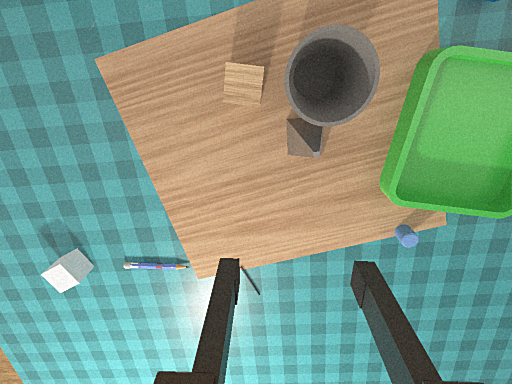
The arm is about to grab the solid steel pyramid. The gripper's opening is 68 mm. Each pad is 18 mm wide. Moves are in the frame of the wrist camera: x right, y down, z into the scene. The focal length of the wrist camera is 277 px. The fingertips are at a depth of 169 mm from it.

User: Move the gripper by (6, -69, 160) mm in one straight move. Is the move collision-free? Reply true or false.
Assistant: true

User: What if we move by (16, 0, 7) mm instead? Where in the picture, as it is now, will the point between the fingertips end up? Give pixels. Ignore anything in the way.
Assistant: (319, 268)

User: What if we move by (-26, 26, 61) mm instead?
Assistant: (253, 281)

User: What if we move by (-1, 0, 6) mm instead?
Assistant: (293, 268)

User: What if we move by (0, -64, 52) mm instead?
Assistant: (286, 172)
